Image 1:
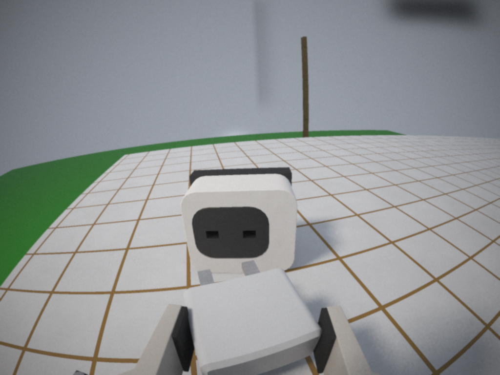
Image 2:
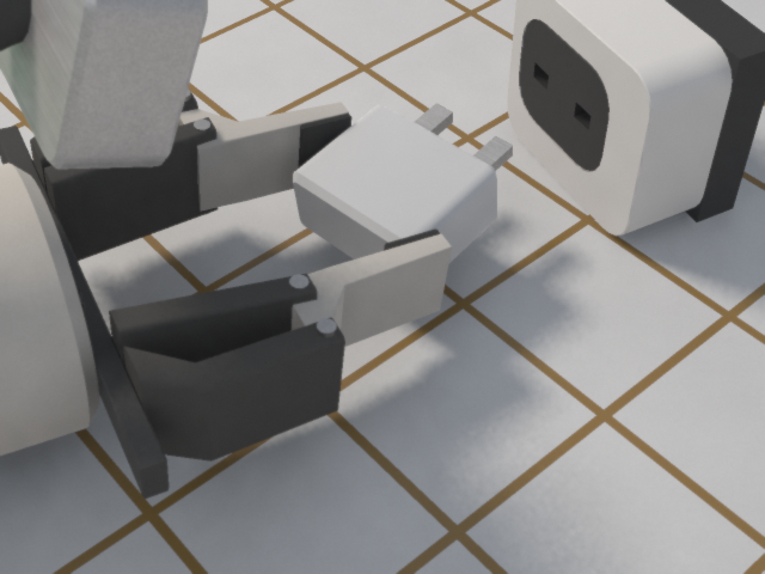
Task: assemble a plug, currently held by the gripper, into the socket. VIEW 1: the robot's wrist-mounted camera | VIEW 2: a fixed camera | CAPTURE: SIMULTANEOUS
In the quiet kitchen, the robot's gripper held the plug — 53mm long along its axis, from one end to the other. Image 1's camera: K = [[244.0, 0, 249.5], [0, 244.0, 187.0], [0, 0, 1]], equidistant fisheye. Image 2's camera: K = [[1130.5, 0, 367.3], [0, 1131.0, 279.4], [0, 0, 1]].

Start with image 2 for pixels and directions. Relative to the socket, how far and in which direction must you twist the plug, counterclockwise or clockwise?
Twist it 2.2° counterclockwise.
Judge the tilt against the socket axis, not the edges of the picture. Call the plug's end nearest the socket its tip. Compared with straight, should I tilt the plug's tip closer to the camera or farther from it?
Closer to the camera.
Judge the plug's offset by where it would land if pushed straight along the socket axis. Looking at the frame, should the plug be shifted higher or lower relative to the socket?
Higher
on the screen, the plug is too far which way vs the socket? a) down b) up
a
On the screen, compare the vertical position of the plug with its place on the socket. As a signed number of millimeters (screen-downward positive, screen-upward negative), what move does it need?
-1 mm
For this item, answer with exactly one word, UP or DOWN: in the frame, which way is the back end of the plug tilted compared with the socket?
DOWN
